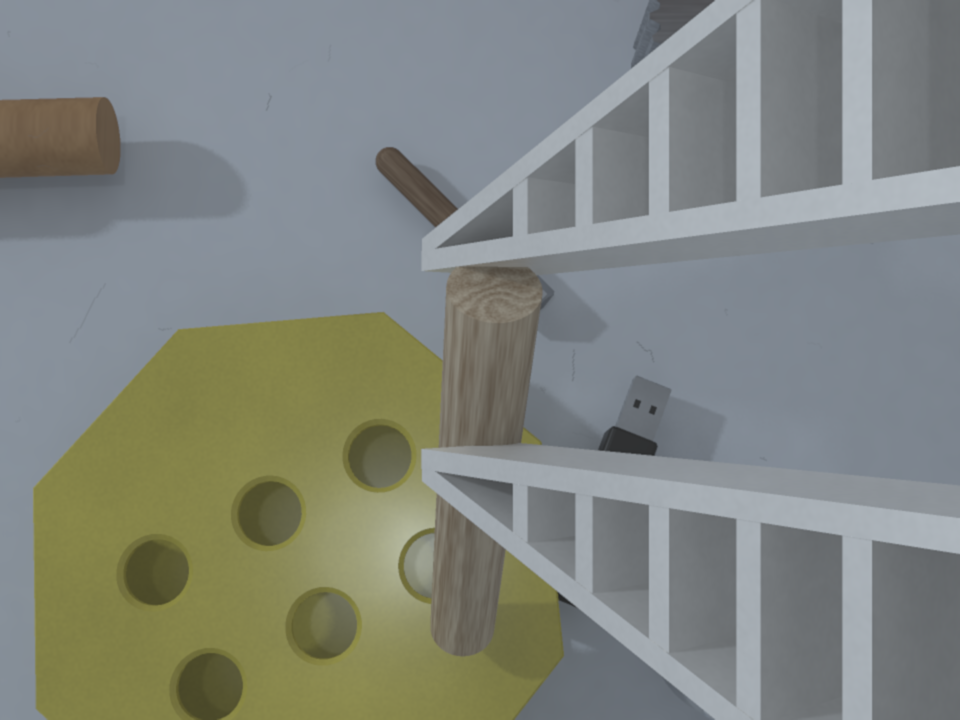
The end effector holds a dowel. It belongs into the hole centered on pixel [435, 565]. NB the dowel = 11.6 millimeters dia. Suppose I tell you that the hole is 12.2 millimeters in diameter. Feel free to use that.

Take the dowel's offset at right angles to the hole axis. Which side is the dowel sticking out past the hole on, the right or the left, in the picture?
right
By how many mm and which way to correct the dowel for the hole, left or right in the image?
5.0 mm left
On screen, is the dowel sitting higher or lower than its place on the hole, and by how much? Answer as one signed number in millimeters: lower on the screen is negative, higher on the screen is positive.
-10.8 mm
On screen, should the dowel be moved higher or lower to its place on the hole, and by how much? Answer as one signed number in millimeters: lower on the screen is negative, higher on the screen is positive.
+10.8 mm
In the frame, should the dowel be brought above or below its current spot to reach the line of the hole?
Above
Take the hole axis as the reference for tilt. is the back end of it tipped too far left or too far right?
right
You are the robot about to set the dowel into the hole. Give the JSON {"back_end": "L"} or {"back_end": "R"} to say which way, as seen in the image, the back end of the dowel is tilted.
{"back_end": "R"}
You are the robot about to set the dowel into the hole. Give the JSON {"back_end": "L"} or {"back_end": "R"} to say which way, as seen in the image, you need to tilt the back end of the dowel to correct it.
{"back_end": "L"}
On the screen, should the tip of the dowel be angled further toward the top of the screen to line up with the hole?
Yes
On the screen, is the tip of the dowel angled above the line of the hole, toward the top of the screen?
No
